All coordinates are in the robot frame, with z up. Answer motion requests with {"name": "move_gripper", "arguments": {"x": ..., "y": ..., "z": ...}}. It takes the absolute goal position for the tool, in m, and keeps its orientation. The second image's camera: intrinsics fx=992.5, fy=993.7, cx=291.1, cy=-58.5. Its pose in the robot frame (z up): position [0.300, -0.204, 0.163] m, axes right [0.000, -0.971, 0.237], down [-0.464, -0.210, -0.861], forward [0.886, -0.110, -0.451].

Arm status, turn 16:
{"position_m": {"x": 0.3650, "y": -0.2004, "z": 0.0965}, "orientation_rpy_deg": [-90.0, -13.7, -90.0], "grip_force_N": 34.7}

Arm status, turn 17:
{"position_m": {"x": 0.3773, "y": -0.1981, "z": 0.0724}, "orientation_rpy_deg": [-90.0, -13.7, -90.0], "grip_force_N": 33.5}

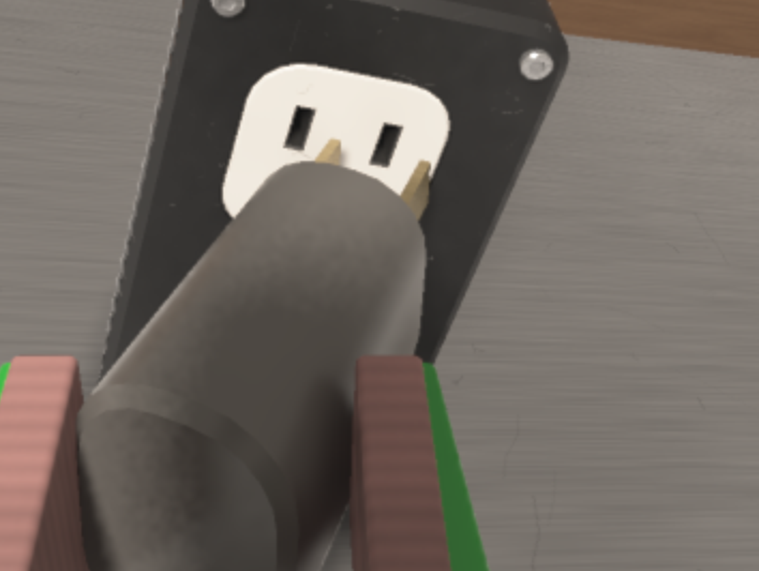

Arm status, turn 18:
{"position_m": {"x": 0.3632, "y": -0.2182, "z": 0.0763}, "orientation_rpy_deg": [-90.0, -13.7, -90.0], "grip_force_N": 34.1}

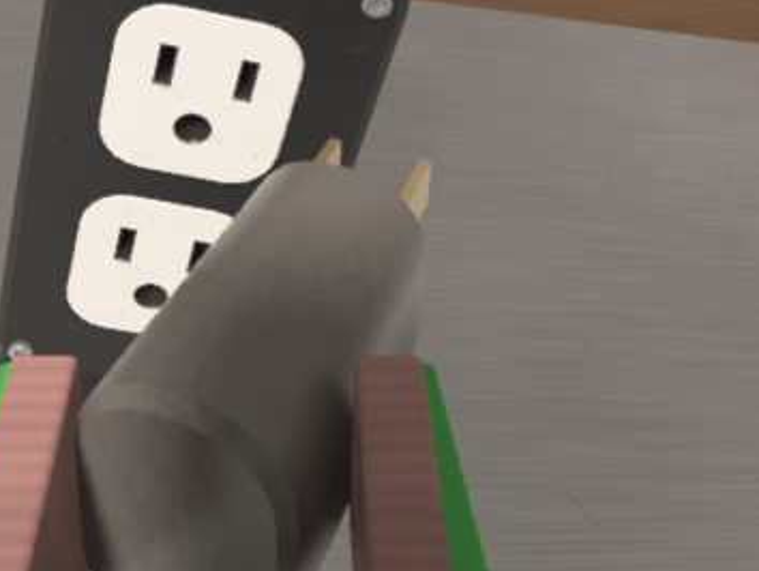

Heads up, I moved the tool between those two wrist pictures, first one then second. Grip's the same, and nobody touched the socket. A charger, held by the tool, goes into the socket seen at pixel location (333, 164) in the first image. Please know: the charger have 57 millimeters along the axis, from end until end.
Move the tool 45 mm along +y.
{"name": "move_gripper", "arguments": {"x": 0.3632, "y": -0.1732, "z": 0.0763}}

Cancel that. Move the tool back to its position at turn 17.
{"name": "move_gripper", "arguments": {"x": 0.3773, "y": -0.1981, "z": 0.0724}}

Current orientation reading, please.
[-90.0, -13.7, -90.0]
